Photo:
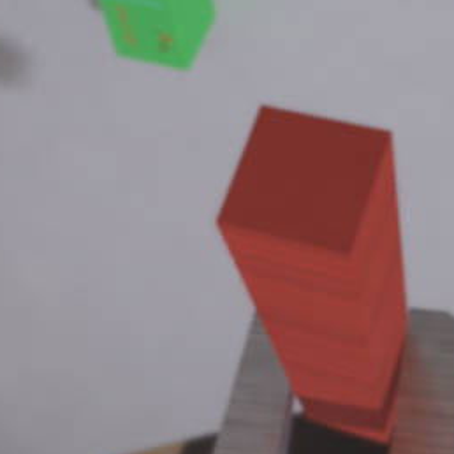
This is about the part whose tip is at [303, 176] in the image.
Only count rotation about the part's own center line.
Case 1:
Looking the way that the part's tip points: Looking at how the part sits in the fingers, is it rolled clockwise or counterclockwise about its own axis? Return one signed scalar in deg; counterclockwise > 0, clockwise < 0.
10

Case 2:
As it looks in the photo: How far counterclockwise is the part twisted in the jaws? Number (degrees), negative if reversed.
-10

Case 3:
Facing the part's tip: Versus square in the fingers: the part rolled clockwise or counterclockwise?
Clockwise

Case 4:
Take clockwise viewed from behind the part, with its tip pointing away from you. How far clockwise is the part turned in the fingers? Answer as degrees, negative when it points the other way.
-10
